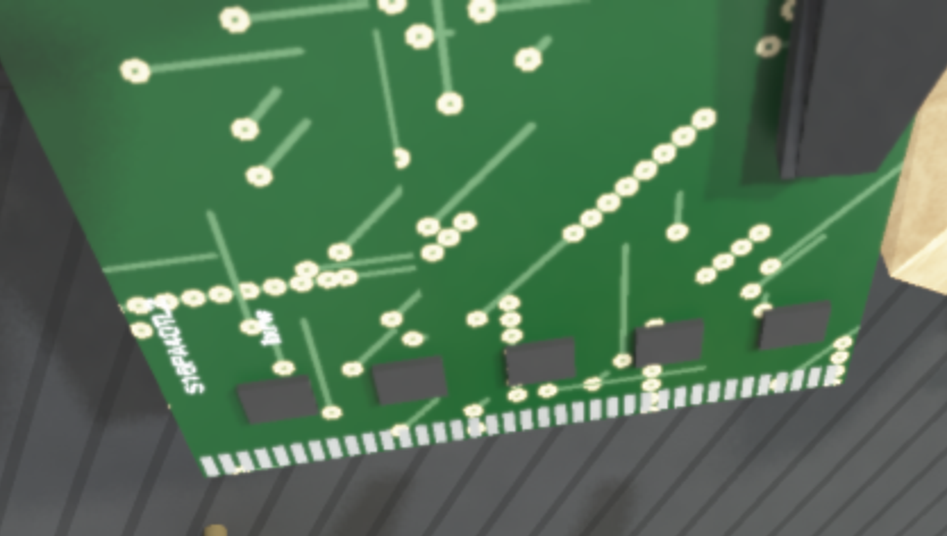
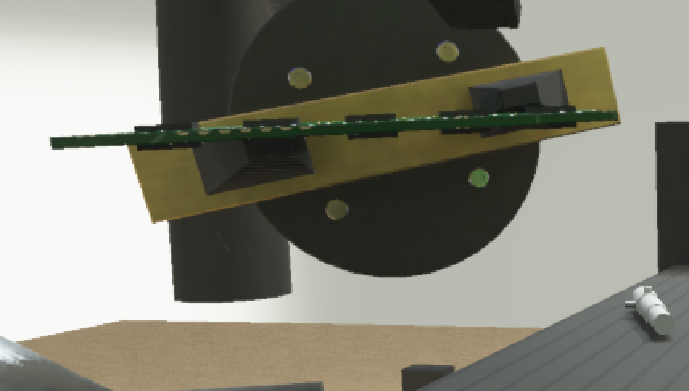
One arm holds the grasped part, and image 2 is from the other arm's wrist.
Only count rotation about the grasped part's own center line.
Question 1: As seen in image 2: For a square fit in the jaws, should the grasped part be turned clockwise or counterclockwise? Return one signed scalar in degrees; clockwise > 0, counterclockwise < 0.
-9

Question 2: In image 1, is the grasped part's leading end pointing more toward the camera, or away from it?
Away
